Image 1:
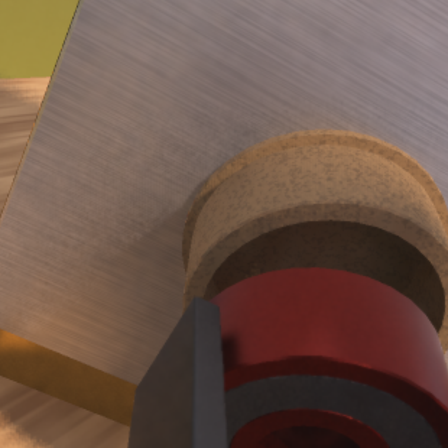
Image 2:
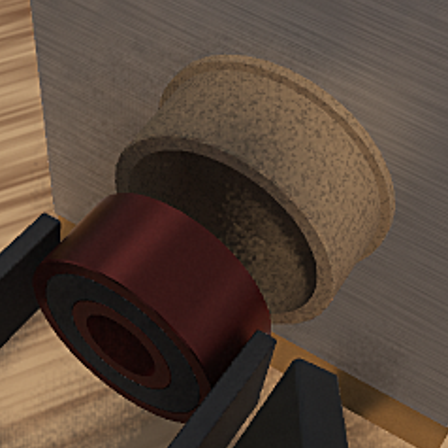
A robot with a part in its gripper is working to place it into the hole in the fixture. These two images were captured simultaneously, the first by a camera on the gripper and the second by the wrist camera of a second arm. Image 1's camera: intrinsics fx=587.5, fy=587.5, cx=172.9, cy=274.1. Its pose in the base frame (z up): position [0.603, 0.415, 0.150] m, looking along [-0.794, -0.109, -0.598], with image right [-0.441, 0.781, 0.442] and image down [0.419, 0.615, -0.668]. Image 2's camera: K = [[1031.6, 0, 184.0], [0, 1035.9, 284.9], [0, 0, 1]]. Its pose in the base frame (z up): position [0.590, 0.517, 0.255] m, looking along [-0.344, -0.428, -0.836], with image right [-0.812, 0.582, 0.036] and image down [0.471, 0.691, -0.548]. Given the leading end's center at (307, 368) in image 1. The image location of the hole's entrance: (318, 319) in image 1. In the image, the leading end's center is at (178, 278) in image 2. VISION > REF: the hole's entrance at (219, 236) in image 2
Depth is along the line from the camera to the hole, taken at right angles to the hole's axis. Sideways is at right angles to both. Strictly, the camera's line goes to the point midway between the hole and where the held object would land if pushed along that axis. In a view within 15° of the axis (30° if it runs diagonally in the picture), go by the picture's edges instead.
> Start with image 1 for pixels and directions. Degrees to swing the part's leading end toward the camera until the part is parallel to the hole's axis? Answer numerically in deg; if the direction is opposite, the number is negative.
2
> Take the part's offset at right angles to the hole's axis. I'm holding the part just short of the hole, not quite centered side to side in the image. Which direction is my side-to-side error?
Leftward.
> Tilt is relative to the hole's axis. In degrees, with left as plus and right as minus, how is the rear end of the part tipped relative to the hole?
+3°
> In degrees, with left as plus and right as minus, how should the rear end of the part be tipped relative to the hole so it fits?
-3°
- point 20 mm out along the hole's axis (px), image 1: (329, 407)
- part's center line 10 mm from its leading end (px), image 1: (308, 415)
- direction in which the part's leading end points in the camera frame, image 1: [0.17, -0.60, 0.78]
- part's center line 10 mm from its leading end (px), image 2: (147, 314)
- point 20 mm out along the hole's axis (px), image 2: (163, 309)
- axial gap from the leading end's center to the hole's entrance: 11.4 mm
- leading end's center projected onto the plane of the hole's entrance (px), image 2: (210, 237)
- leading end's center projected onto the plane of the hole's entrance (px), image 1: (303, 321)
